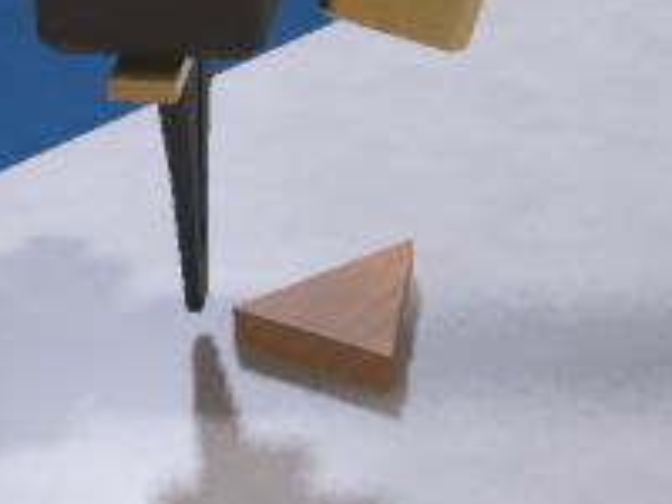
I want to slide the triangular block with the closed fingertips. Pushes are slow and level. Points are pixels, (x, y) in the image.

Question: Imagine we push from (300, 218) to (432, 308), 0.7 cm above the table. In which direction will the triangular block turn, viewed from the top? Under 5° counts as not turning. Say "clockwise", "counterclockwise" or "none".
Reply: clockwise
